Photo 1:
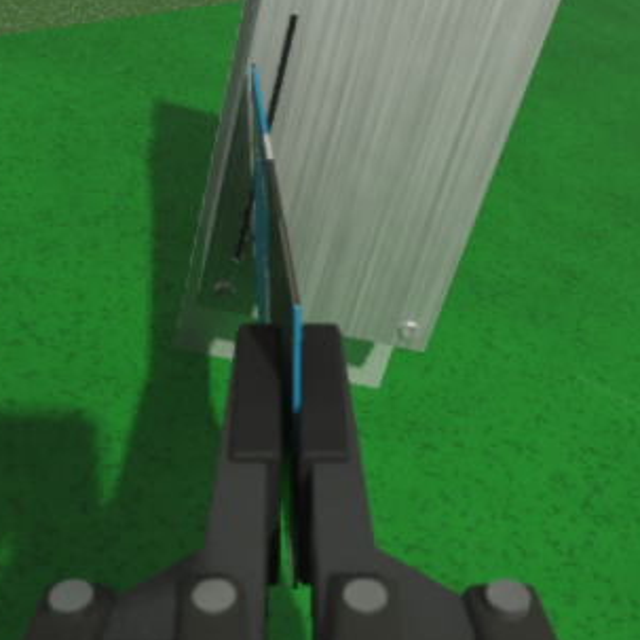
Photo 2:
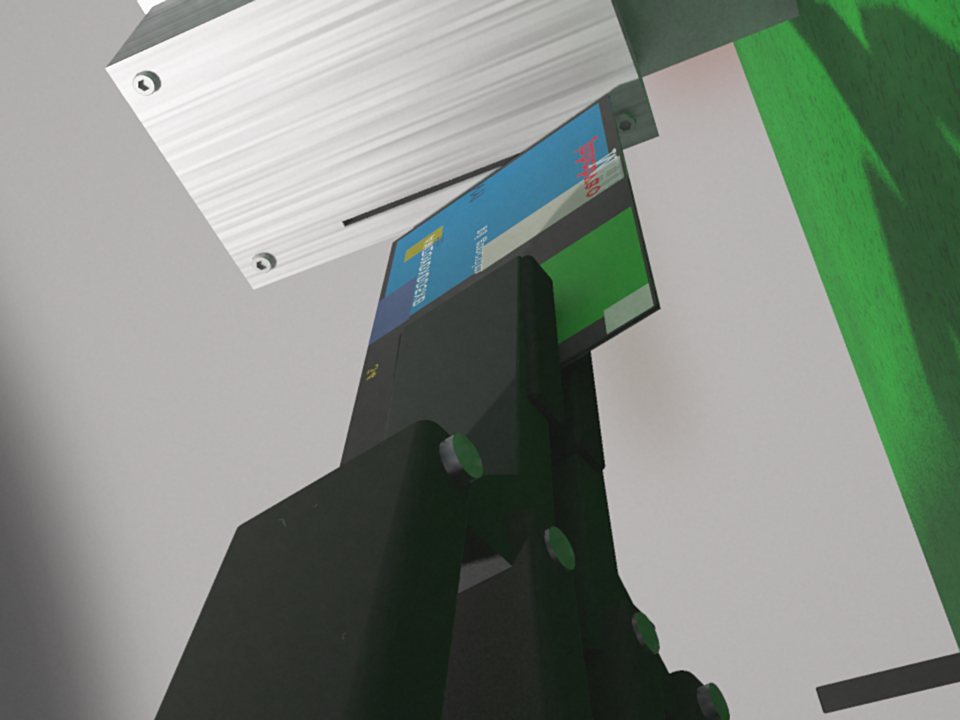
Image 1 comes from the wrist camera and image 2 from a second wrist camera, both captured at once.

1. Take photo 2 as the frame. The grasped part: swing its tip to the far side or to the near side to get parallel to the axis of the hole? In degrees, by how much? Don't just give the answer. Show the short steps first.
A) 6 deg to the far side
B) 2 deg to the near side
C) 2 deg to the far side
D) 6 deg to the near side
If it were straight, the grasped part would be seen about 27° from end-on
It's seen about 21° from end-on
Its rear end leans 27 - 21 = 6° to the near side, so its tip points to the far side
Answer: D
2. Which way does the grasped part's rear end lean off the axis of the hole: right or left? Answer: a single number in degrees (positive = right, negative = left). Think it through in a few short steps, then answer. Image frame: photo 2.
Tip at (497, 172)
30 mm back along its center line: (494, 234)
If it were straight, that would be at (497, 249)
The difference has a component of 4.1 px left
At about 5.59 px/mm, that's 4.1 / 5.59 = 0.7 mm
Its rear end leans asin(0.7 / 30) = 1° that way, so its tip points right
Answer: -1
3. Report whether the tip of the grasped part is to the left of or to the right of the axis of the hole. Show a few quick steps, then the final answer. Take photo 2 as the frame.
Tip at (497, 172), hole at (460, 179)
Gap along the axis ≈ 3.7 mm
Pushed straight in, it lands at (496, 163)
Its miss has a component of 35.9 px right
Scale that way ≈ 4.85 px/mm
Offset = 35.9 / 4.85 = 7.4 mm
Answer: right
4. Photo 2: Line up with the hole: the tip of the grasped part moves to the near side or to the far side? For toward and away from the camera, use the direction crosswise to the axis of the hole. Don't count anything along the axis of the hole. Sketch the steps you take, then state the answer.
Photo 2: tip at (497, 172), hole at (460, 179)
Photo 1: tip at (255, 191), hole at (263, 147)
Let g be the gap along the axis, d the offset away from photo 2's camera, and s the offset to the right in photo 2
s ≈ 7.4 mm
In photo 2 it looks -1.8 mm out along the axis: 0.46 g + 0.89 d - 0.03 s = -1.8
In photo 1 it looks 9.0 mm out along the axis: 0.37 g - 0.52 d + 0.77 s = 9.0
Solving: g = 3.7 mm, d = -3.7 mm
Answer: far side
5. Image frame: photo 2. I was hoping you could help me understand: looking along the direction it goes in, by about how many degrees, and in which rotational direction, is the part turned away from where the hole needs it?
14° counterclockwise
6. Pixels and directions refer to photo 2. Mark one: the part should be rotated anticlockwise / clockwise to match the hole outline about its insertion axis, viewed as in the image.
clockwise
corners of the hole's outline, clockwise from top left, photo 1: (290, 20), (296, 21), (240, 257), (235, 255)
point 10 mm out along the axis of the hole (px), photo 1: (262, 166)
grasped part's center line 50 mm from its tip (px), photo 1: (275, 324)
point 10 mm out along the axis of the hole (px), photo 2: (459, 202)
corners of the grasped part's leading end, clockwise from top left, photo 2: (397, 238), (601, 97), (604, 100), (400, 241)
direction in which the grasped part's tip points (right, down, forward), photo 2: [0.02, -0.52, 0.85]
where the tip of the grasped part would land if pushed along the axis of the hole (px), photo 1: (256, 183)
